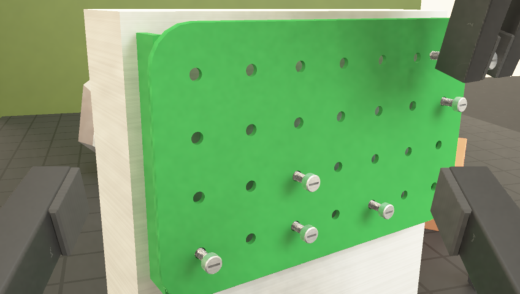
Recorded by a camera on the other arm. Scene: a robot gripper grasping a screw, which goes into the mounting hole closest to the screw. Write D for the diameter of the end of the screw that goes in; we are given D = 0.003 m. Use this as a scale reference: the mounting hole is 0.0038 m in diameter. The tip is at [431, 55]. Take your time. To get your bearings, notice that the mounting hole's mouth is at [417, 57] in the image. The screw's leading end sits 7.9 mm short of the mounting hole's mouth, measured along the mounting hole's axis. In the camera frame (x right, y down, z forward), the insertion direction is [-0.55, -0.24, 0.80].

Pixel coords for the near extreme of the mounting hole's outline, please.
[413, 57]
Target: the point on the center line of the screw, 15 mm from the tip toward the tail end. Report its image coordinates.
[470, 58]
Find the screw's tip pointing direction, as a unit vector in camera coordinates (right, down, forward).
[-0.59, -0.22, 0.78]
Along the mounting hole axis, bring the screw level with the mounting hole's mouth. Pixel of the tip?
[414, 53]
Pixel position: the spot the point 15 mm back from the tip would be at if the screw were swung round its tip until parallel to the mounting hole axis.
[469, 59]
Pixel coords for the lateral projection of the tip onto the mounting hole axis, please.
[435, 59]
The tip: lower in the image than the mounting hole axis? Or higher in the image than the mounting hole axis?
higher
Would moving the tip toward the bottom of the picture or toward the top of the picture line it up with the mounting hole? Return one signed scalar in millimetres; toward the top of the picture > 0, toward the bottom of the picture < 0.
-1.4
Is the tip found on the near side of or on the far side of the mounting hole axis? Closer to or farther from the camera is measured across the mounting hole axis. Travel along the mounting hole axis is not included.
near side
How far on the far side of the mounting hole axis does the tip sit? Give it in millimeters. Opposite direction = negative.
-2.1
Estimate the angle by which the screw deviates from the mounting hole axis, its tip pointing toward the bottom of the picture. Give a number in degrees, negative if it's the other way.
1
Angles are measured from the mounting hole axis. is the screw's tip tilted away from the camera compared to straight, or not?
no
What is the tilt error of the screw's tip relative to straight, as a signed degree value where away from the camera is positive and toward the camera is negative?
-3°
